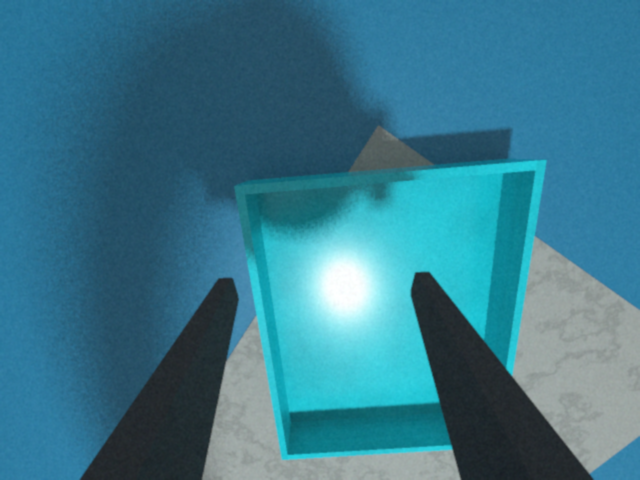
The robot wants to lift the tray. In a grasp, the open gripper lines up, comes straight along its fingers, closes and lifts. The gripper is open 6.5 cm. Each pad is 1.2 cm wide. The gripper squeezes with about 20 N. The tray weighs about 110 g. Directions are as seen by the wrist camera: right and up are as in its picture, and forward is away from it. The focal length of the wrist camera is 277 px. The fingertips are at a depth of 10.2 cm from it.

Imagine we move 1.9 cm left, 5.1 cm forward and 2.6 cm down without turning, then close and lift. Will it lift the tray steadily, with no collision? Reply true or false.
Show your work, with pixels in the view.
Open fingertips: [228, 318] and [346, 314]
Their height above the table: 1.3 cm
Way in: clear.
The fingers overlap it by 1.2 cm from their tips.
Width at the pads: 0.3 cm
Once gripped, the pads press on it head-on.
Weight: about 110 g
Center of mass: [382, 318]
The pads can hold that.
Answer: true

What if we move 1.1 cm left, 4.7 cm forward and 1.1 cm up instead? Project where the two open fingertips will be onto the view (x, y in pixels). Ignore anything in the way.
[242, 251] and [363, 247]

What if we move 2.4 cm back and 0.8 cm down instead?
[210, 328] and [440, 321]

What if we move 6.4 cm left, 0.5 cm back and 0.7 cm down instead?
[51, 310] and [235, 304]
